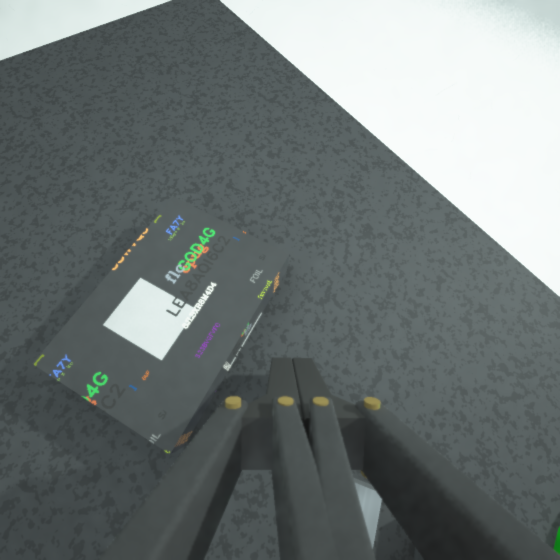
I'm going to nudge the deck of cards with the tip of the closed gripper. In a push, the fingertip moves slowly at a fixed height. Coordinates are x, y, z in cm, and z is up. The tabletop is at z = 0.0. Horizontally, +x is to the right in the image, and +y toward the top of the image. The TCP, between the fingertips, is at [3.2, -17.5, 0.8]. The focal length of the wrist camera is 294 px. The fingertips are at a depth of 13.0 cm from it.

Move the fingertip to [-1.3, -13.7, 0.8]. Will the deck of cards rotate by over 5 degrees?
Yes
